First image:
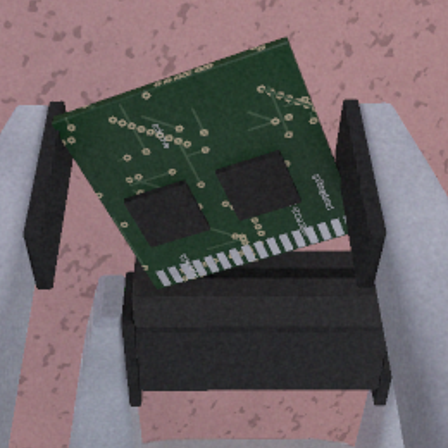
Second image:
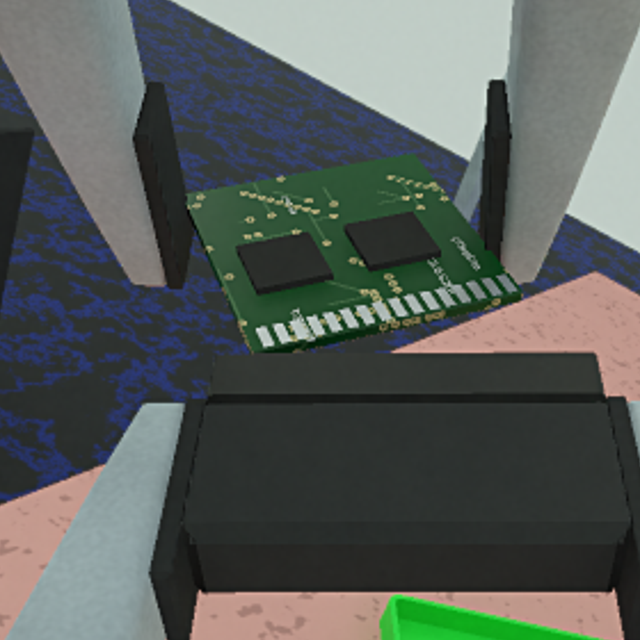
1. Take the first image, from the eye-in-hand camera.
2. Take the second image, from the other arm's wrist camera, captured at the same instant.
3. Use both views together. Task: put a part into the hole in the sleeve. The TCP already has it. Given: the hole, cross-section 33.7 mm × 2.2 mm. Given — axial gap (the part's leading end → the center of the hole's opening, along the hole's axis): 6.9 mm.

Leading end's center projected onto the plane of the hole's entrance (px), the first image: (254, 287)
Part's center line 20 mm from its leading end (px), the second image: (337, 236)
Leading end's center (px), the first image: (256, 257)
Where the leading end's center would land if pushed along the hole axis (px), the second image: (392, 365)
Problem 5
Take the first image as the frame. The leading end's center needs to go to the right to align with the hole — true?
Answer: Yes
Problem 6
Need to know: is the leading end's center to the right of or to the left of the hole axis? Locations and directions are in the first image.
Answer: Left
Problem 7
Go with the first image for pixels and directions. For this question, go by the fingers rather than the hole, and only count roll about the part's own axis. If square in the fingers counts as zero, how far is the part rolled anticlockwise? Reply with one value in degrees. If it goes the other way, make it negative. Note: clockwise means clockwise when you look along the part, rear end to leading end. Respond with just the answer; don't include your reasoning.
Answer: 1
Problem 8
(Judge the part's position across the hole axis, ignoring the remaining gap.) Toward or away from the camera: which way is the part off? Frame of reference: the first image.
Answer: Toward the camera
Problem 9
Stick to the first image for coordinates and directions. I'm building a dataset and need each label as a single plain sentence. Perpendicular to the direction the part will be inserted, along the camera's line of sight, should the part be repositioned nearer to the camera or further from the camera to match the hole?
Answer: It should be repositioned further from the camera.
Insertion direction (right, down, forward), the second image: [-0.01, 0.70, -0.72]
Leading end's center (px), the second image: (392, 326)
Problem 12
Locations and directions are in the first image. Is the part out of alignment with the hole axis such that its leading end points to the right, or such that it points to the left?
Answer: Right
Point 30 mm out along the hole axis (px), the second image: (404, 234)
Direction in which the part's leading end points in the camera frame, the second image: [0.35, 0.64, -0.68]
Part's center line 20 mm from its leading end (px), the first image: (209, 165)
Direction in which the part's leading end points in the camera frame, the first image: [0.37, 0.75, 0.55]
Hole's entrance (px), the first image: (262, 273)
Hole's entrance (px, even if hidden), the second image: (405, 385)
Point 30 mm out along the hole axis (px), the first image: (271, 127)
